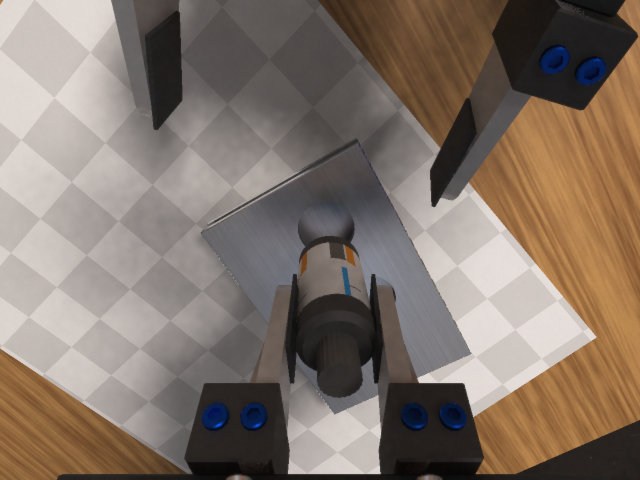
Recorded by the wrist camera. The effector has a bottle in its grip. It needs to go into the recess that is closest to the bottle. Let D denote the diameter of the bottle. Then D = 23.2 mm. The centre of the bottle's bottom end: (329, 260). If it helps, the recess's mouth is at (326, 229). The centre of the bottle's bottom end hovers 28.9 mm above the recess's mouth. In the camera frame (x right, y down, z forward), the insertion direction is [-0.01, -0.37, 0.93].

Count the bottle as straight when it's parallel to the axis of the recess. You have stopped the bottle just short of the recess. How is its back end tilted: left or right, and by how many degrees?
Right, 2.9°
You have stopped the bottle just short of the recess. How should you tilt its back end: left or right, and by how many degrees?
Left, 2.9°
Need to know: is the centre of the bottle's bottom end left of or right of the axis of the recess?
Right
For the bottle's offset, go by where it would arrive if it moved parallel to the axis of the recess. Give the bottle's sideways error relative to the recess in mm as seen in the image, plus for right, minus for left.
+1.4 mm
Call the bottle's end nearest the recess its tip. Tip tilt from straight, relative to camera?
4.5° toward the camera.
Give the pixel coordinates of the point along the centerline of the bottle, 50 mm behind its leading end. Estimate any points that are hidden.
(337, 349)
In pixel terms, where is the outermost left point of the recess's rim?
(297, 228)
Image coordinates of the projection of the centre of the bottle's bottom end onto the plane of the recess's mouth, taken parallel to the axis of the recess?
(329, 233)
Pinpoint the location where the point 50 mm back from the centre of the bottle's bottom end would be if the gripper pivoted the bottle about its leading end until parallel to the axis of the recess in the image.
(328, 337)
